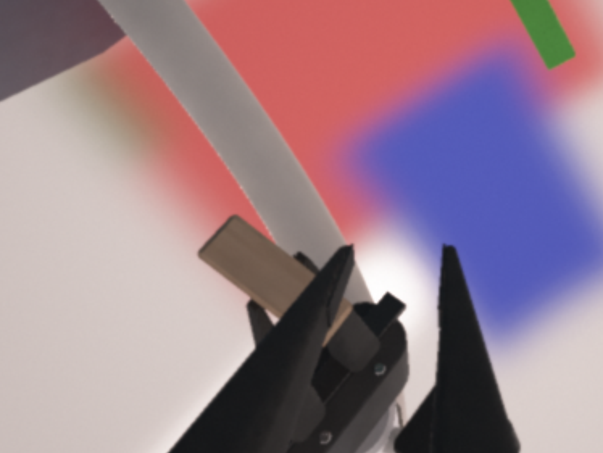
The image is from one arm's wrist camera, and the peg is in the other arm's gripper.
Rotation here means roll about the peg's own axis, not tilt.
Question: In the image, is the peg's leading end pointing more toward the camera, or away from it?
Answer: Toward
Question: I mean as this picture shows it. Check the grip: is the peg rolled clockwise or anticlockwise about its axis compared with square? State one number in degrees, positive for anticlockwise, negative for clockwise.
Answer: 4.2
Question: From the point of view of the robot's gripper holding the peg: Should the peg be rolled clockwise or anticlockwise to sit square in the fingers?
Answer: Anticlockwise
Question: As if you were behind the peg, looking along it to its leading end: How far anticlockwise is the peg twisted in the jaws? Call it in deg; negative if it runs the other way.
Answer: -4.2
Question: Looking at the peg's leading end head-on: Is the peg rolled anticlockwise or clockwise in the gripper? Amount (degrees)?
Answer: 4.2° anticlockwise
